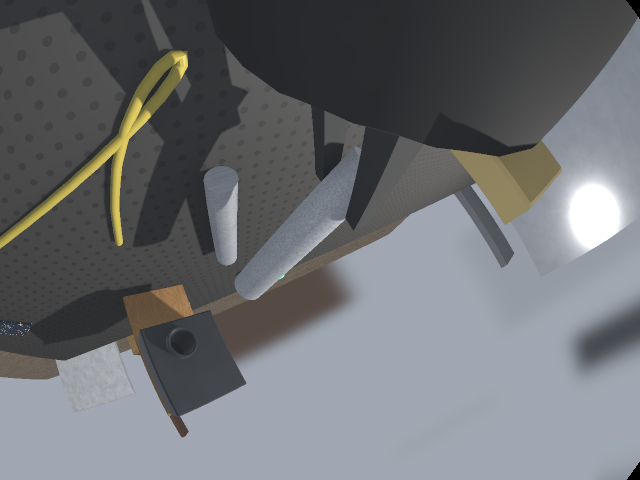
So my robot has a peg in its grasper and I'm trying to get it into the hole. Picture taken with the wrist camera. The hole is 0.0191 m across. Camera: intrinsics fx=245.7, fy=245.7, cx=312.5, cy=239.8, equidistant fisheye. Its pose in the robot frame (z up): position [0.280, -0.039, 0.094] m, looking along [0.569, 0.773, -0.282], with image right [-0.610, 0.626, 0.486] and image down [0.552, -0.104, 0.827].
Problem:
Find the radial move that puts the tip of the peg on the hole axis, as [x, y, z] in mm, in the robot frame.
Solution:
[0.0, -35.8, 9.6]

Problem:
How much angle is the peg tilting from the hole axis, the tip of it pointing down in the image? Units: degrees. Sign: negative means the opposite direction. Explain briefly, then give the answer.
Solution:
Tip at (248, 286)
50 mm back along its center line: (294, 239)
If it were straight, that would be at (293, 242)
The difference has a component of 3.1 px up in the image
At about 1.48 px/mm, that's 3.1 / 1.48 = 2.1 mm
Its rear end leans asin(2.1 / 50) = 2° that way, so its tip points down in the image
So: +2

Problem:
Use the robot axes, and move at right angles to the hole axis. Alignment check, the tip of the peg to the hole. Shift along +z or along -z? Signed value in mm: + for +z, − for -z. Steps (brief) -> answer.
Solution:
Move right ≈ -22.4 mm, along [0.00, 0.79, 0.61]
Move down in the image ≈ 29.6 mm, along [0.00, -0.61, 0.79]
z: -22.4 × 0.61 + 29.6 × 0.79 = 9.7 mm
So: +9.7

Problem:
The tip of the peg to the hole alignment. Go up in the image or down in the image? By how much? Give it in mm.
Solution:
down, 29.6 mm

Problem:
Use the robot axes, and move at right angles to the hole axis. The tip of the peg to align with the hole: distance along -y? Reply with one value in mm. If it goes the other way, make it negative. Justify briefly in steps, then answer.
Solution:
Move right ≈ -22.4 mm, along [0.00, 0.79, 0.61]
Move down in the image ≈ 29.6 mm, along [0.00, -0.61, 0.79]
y: -22.4 × 0.79 + 29.6 × -0.61 = -35.8 mm
So: +35.8

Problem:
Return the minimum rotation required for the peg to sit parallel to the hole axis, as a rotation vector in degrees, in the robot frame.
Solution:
[0, 1, 2]

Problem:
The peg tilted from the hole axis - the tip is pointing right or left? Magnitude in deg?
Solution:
left, 1°

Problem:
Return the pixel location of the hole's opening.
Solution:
(182, 341)

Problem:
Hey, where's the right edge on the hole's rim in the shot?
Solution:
(194, 345)

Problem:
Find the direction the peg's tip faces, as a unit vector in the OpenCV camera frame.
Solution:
[-0.62, 0.58, 0.53]

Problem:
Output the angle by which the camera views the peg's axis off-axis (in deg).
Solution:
39°

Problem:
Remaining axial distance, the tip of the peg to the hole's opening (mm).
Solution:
Hard to tell at this size: roughly 50 to 70 mm. A closer look would settle it.

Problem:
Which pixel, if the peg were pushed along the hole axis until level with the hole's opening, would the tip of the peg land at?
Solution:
(217, 316)
